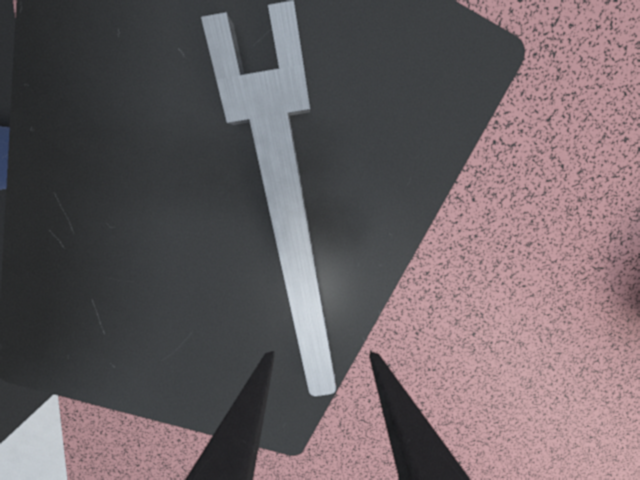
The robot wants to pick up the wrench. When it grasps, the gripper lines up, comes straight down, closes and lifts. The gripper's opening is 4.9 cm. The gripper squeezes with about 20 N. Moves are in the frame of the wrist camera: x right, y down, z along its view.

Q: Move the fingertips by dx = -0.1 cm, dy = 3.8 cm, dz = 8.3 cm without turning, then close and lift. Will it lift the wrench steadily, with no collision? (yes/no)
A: no

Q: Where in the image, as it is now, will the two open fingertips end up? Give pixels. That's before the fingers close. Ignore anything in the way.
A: (291, 356) and (349, 356)

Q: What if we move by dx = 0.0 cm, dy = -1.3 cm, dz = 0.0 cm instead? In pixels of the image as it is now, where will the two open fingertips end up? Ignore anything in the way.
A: (274, 329) and (369, 330)
